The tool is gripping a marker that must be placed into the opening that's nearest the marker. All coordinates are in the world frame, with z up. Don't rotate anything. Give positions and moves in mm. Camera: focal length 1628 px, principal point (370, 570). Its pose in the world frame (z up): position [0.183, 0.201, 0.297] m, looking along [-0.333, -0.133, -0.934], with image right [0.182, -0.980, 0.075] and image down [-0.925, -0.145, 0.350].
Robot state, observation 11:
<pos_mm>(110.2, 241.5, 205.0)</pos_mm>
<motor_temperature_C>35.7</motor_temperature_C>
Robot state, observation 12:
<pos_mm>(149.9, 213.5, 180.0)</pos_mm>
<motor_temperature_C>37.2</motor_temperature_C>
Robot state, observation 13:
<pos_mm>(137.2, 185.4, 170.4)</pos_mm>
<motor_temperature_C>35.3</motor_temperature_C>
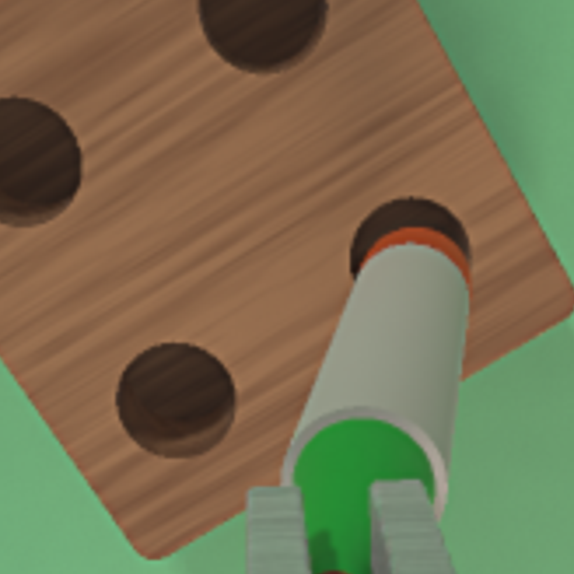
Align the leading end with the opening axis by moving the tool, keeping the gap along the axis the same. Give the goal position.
(137.3, 184.2, 170.4)

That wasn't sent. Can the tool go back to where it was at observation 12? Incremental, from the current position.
(12.7, 28.1, 9.6)

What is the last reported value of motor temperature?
35.3 C

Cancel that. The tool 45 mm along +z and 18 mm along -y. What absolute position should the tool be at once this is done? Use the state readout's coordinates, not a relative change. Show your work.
Now at (137.2, 185.4, 170.4)
Move by (0.0, -18.0, 45.0)
x: 137.2 + 0.0 = 137.2
y: 185.4 - 18.0 = 167.4
z: 170.4 + 45.0 = 215.4
Answer: (137.2, 167.4, 215.4)
